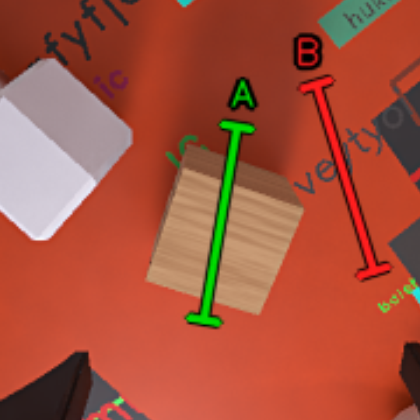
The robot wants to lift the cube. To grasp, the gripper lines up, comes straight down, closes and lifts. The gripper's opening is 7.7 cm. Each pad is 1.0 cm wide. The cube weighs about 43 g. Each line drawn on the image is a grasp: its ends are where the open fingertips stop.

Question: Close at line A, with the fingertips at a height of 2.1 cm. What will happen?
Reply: It's held firmly, and lifts cleanly.
